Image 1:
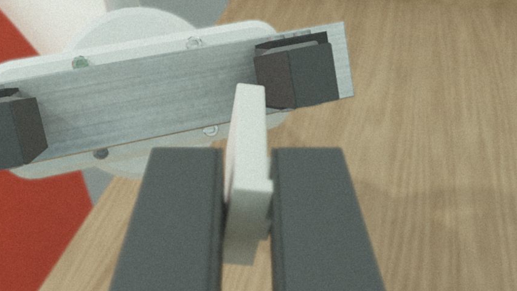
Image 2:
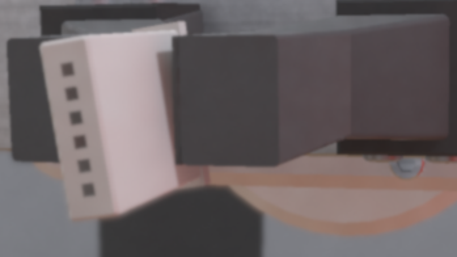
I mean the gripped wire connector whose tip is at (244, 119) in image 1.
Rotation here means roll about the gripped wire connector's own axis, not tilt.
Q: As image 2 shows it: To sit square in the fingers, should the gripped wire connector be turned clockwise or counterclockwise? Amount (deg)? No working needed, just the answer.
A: 8.4° clockwise

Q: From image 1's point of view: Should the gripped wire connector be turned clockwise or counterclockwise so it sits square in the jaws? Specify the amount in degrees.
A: 8.4° counterclockwise

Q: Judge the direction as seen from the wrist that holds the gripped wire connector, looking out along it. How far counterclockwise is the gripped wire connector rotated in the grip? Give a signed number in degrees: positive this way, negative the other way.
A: -8.4
